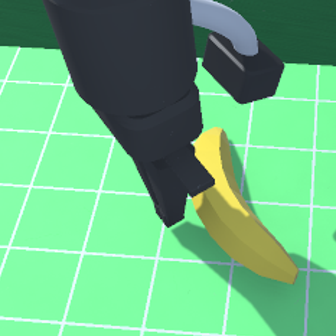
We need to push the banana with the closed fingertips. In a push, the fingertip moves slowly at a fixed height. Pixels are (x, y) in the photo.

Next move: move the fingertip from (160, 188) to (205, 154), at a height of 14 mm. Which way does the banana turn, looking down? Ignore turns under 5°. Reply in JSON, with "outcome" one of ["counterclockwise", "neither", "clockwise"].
{"outcome": "clockwise"}
